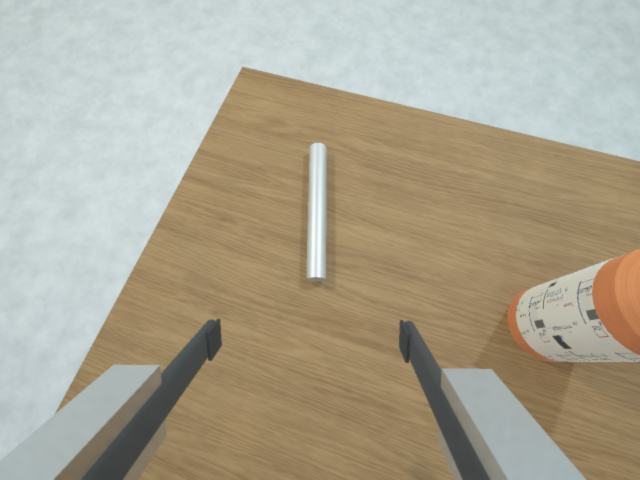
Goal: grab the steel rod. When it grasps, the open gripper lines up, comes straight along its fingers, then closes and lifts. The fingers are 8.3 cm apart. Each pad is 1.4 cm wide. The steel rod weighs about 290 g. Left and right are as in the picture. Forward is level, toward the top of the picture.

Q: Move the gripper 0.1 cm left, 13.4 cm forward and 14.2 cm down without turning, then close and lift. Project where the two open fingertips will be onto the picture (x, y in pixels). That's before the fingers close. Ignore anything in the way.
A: (277, 206) and (359, 205)

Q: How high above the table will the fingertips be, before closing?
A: 0.7 cm

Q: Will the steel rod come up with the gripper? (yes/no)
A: yes

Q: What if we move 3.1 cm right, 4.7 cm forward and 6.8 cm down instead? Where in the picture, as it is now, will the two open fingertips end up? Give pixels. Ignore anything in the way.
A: (300, 270) and (419, 270)

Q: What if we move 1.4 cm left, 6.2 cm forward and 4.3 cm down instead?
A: (229, 239) and (356, 239)

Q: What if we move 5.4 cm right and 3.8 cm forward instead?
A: (334, 254) and (501, 254)

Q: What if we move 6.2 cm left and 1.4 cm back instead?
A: (85, 362) and (263, 364)

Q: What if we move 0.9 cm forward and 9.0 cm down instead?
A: (260, 329) and (374, 330)

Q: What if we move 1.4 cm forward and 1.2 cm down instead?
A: (231, 305) and (392, 305)

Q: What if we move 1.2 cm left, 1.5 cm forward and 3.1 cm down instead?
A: (219, 310) and (364, 310)

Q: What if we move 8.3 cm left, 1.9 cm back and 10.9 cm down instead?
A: (155, 368) and (263, 370)
